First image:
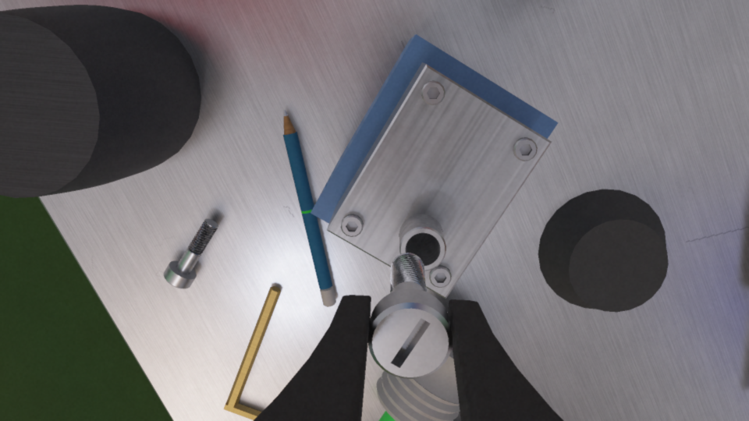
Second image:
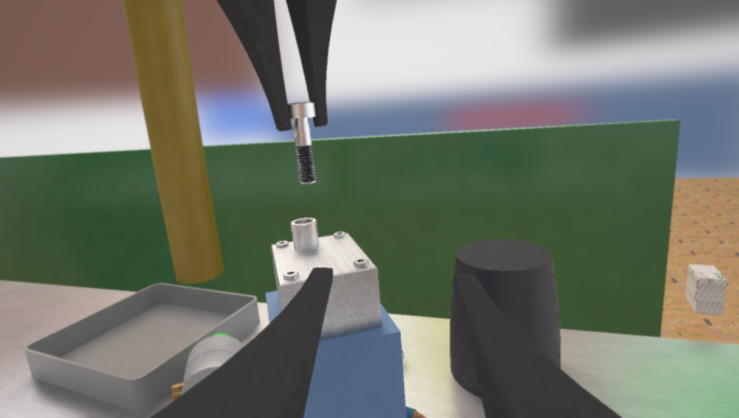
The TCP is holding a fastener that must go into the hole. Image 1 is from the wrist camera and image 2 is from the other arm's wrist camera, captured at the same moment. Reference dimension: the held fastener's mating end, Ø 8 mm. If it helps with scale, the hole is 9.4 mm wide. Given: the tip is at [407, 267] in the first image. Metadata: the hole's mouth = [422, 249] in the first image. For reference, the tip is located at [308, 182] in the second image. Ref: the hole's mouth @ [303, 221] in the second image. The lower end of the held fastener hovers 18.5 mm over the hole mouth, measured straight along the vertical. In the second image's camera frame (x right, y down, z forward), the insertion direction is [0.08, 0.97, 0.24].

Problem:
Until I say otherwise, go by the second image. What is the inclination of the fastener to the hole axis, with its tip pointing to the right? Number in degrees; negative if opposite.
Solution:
1
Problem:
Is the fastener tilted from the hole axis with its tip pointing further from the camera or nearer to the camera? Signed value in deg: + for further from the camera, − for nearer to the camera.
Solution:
-1
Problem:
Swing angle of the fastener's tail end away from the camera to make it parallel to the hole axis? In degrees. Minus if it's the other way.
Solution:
-1
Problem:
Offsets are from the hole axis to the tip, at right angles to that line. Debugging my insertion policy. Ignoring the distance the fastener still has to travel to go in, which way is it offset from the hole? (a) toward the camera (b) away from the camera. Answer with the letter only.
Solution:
b
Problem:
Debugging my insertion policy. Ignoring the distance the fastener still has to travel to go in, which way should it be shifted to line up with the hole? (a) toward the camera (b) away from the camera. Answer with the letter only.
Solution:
a
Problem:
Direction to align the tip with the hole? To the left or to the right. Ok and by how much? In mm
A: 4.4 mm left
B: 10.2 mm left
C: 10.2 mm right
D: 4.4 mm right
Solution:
A
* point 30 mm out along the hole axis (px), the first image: [428, 292]
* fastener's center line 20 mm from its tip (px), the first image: [408, 302]
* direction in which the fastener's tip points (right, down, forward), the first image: [0.03, -0.27, 0.96]
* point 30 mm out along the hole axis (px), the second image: [296, 160]
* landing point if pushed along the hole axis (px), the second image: [312, 219]
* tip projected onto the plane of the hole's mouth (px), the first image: [406, 243]
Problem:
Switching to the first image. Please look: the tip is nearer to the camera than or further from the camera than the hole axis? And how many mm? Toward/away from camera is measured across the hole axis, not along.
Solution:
1.9 mm nearer
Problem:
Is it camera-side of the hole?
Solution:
Yes.
